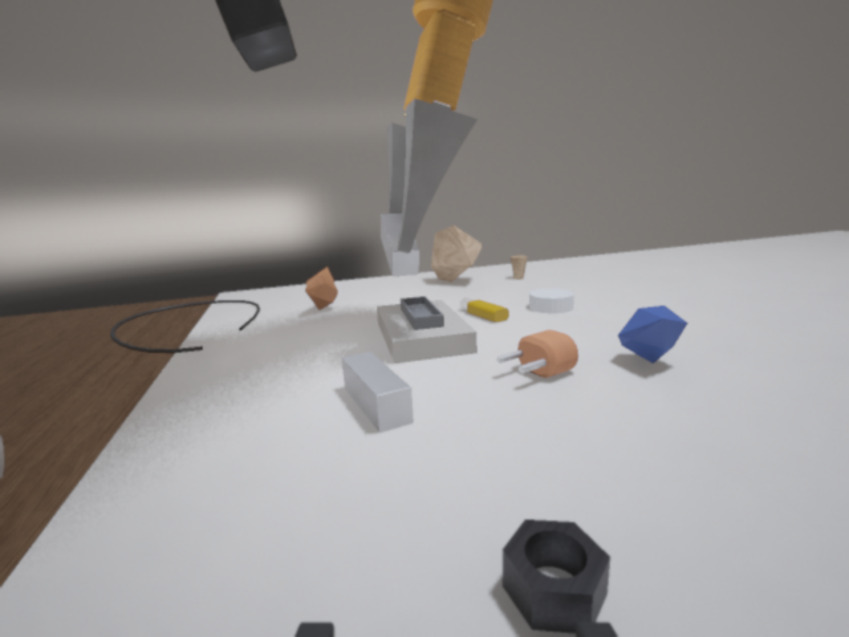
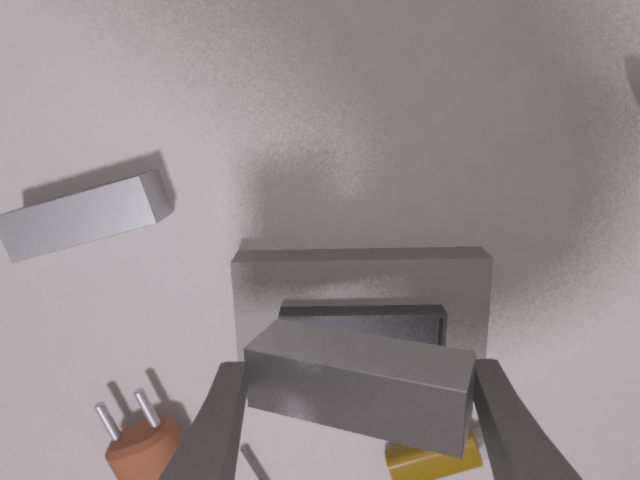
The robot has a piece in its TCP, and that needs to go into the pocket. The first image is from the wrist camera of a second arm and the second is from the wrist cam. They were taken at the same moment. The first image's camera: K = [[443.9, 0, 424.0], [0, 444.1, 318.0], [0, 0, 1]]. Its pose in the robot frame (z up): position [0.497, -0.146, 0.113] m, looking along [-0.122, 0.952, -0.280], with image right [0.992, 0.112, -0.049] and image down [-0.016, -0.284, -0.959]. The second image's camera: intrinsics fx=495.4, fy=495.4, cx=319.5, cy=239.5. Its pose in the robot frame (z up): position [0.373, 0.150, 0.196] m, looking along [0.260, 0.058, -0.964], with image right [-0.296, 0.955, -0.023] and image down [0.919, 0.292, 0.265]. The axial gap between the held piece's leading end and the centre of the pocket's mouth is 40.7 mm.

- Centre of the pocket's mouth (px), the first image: x=420, y=305
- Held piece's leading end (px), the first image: x=398, y=255
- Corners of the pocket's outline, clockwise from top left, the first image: x=401, y=298, x=424, y=296, x=441, y=314, x=415, y=317
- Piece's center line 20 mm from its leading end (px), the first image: x=398, y=230
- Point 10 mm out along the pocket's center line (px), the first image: x=419, y=293
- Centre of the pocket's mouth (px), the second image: x=362, y=342
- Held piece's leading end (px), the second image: x=369, y=362
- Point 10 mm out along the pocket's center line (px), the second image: x=364, y=355
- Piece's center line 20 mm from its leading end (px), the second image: x=345, y=400
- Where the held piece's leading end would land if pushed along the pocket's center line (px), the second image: x=361, y=306
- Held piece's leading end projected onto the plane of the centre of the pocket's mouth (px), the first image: x=401, y=307
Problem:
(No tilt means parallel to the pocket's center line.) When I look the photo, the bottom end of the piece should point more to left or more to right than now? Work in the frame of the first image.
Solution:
right
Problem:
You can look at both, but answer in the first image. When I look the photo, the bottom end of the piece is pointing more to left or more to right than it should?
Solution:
left
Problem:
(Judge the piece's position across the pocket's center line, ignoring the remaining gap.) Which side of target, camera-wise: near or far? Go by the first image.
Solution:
Near.
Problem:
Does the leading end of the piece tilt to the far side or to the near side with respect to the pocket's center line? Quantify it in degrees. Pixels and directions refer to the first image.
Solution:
Far side, 21°
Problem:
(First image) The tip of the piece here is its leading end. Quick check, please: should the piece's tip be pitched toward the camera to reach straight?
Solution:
Yes
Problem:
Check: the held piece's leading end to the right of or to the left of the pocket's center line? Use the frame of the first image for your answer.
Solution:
Left
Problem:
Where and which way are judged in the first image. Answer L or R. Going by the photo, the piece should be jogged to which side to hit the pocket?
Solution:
R
